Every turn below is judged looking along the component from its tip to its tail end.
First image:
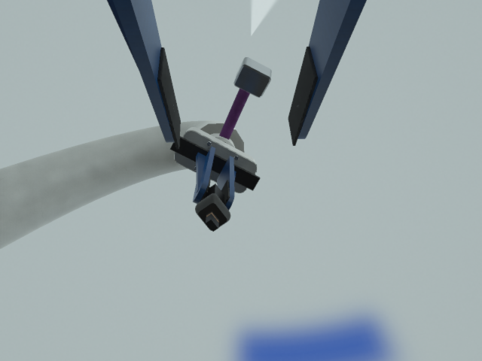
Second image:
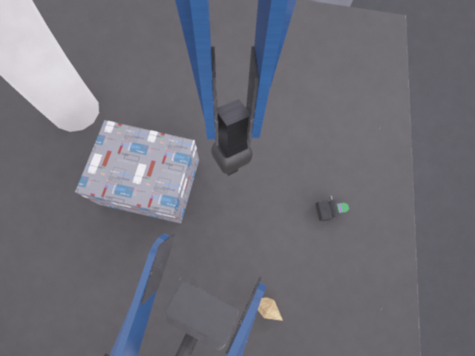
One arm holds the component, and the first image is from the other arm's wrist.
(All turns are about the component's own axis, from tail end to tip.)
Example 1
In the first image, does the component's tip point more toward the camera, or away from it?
Toward
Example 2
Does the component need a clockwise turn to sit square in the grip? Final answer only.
No
